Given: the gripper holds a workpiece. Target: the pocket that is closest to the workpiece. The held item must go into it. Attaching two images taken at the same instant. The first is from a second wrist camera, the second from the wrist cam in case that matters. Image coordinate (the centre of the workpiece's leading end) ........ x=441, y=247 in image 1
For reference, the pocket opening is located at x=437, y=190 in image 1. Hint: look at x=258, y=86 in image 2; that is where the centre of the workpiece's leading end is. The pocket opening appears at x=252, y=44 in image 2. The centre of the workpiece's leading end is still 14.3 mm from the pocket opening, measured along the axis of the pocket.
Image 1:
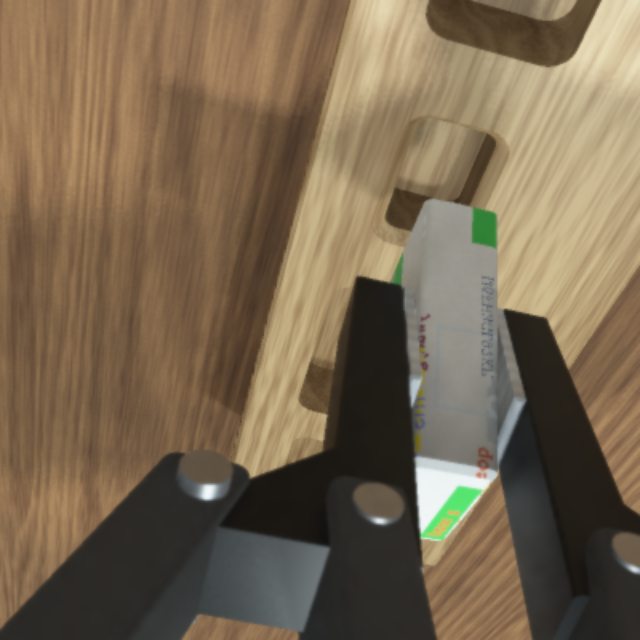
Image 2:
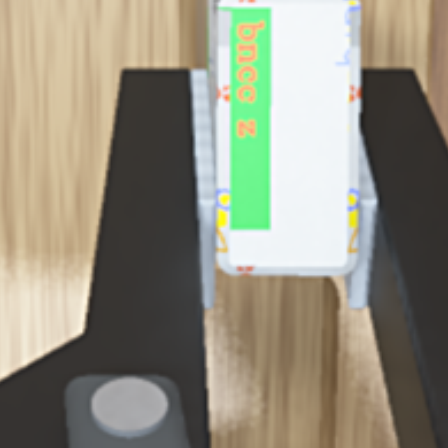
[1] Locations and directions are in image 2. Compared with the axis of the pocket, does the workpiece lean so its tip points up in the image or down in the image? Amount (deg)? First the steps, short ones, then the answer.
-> Tip at x=258, y=86
30 mm back along its center line: x=279, y=119
If it were straight, that would be at x=301, y=156
The difference has a component of 36.3 px up in the image
At about 12.04 px/mm, that's 36.3 / 12.04 = 3.0 mm
Its back end leans asin(3.0 / 30) = 6° that way, so its tip points down in the image
So: 6° down

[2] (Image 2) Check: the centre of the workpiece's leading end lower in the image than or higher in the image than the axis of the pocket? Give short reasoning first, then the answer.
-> Tip at x=258, y=86, pocket at x=252, y=44
Gap along the axis ≈ 14.3 mm
Pushed straight in, it lands at x=244, y=62
Its miss has a component of 18.0 px down in the image
Scale that way ≈ 8.82 px/mm
Offset = 18.0 / 8.82 = 2.0 mm
So: lower

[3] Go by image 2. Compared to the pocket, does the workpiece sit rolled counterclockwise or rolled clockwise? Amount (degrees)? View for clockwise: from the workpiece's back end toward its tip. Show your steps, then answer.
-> Across its tip, its midline runs from x=216, y=86 to x=301, y=86
Matched to the pocket, that would run from x=216, y=86 to x=301, y=86
So it's rolled about 0°
So: 0°

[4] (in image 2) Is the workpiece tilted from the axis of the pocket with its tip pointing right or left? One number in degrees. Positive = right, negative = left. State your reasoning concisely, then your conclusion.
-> Tip at x=258, y=86
30 mm back along its center line: x=279, y=119
If it were straight, that would be at x=301, y=156
The difference has a component of 22.4 px left
At about 12.29 px/mm, that's 22.4 / 12.29 = 1.8 mm
Its back end leans asin(1.8 / 30) = 3° that way, so its tip points right
So: 3
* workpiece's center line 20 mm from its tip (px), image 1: x=436, y=364
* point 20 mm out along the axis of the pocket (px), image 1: x=428, y=283
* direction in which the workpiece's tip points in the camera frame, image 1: [0.08, -0.81, 0.58]
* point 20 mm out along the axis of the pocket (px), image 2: x=275, y=77
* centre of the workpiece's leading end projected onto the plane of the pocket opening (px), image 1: x=446, y=183

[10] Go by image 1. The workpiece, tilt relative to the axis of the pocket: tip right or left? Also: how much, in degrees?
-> 2° left

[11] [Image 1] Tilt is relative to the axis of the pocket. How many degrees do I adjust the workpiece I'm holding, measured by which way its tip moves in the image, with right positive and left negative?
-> 2°
